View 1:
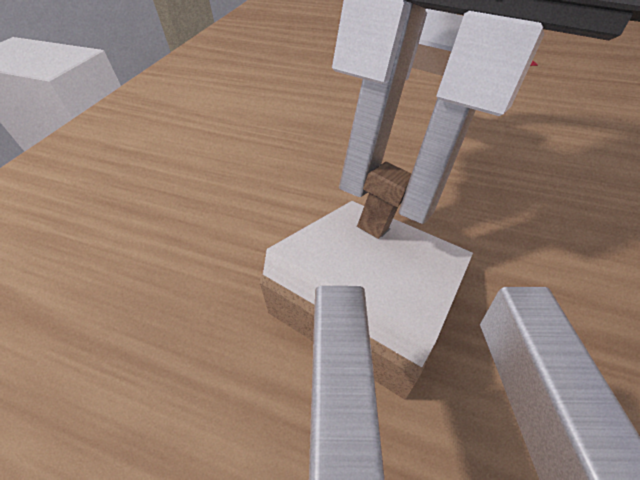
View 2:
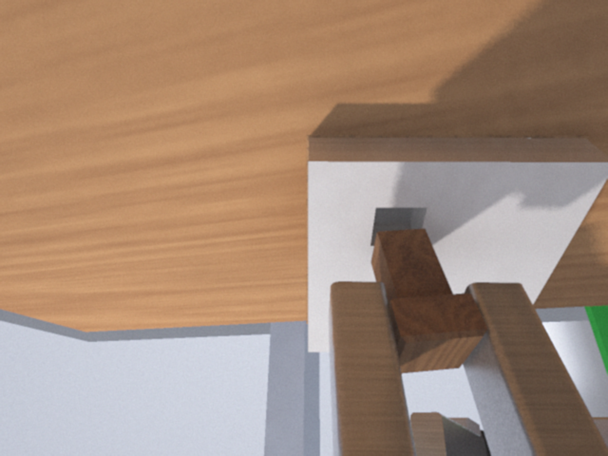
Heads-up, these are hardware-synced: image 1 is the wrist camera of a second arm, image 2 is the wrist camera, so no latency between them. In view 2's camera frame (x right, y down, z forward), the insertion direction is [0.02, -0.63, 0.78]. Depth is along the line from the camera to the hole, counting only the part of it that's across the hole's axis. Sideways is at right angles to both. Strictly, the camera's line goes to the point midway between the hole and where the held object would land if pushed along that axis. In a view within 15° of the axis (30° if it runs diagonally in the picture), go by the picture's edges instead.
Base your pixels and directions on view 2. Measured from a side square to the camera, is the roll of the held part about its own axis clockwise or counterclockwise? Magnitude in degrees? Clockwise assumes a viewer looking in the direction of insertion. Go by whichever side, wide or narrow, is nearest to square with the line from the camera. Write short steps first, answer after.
Across its tip, its midline runs from x=373, y=246 to x=419, y=243
Square to the camera, that would run from x=373, y=252 to x=419, y=237
So it's rolled about 22° clockwise
Answer: 22° clockwise
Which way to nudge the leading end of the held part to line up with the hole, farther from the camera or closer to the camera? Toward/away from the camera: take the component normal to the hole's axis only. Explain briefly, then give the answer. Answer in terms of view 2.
View 2: tip at x=396, y=244, hole at x=397, y=227
View 1: tip at x=372, y=227, hole at x=375, y=227
Let g be the gap along the axis, d the offset away from view 2's camera, and s the offset to the right in view 2
s ≈ -1.5 mm
In view 2 it looks 4.5 mm out along the axis: 0.65 g + 0.76 d + 0.01 s = 4.5
In view 1 it looks -0.5 mm out along the axis: 0.9 g - 0.43 d + 0.03 s = -0.5
Solving: g = 1.7 mm, d = 4.5 mm
Answer: closer
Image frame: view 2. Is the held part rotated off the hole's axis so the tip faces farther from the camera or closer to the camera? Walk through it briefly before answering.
If it were straight, the held part would be seen about 43° from end-on
It's seen about 53° from end-on
Its back end leans 53 - 43 = 10° farther from the camera, so its tip points closer to the camera
Answer: closer
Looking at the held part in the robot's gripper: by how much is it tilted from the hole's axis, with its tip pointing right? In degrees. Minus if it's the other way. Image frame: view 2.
-3
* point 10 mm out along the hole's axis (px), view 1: x=380, y=210
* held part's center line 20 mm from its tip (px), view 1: x=386, y=195
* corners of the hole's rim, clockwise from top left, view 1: x=358, y=226, x=368, y=218, x=391, y=228, x=381, y=237
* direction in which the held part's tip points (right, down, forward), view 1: [-0.22, 0.75, 0.63]
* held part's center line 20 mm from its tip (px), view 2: x=418, y=308
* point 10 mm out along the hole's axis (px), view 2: x=404, y=252
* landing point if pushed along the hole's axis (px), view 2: x=395, y=241
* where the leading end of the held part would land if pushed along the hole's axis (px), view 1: x=371, y=230
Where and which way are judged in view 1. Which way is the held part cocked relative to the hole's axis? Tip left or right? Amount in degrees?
4° left
